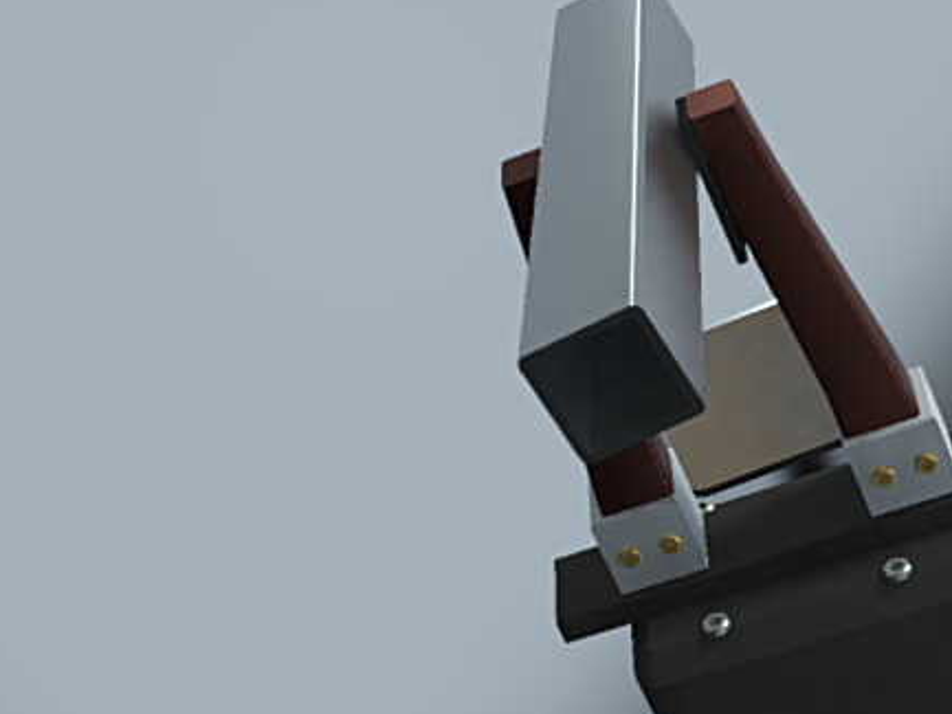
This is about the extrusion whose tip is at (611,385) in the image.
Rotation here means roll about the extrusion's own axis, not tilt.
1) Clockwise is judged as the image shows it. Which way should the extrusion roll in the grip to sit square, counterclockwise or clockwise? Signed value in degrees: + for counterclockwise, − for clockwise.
-8
